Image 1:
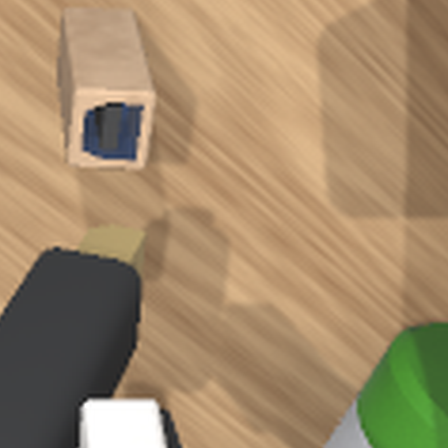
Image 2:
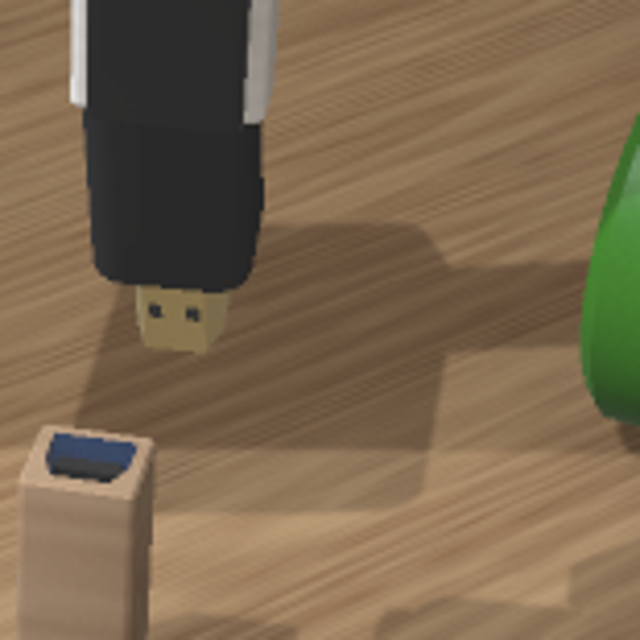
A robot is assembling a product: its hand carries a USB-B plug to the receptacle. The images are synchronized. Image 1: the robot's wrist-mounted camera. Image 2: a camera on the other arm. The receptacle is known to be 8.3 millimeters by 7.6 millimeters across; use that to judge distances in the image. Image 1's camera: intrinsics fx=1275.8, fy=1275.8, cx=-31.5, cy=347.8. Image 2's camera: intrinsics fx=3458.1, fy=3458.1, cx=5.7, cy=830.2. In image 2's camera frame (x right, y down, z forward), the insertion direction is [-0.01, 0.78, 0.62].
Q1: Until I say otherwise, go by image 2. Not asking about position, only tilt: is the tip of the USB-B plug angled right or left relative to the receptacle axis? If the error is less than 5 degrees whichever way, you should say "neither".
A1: neither
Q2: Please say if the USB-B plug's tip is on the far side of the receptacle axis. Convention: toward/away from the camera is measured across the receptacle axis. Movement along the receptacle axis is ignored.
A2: no
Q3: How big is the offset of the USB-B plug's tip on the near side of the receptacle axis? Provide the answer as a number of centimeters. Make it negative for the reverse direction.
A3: 0.15
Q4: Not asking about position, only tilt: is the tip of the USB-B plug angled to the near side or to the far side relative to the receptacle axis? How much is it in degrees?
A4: 21.1 degrees to the far side
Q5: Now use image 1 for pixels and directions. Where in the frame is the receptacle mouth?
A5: [111, 131]
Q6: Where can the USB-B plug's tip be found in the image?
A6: [116, 252]
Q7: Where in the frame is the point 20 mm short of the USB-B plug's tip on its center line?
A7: [67, 339]
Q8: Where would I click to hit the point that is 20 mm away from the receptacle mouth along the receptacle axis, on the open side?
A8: [126, 209]
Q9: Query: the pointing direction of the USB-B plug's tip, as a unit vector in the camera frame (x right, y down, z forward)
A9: [0.36, -0.55, 0.75]
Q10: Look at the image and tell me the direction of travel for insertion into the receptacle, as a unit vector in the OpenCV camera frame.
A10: [0.00, -0.60, 0.80]
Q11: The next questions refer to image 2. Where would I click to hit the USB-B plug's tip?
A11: [181, 320]
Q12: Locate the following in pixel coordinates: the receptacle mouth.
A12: [88, 458]
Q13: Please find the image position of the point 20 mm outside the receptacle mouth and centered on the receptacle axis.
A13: [94, 274]
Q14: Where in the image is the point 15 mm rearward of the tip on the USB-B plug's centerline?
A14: [177, 213]
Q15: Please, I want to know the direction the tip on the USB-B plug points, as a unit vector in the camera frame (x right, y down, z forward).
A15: [0.07, 0.51, 0.86]
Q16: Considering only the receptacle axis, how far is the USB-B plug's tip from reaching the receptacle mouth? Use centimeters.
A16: 1.63 cm
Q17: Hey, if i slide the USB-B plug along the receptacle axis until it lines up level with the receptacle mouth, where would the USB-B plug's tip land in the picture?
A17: [174, 470]
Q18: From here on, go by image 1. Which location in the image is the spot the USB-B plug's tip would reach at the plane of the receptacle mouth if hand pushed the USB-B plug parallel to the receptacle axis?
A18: [105, 187]
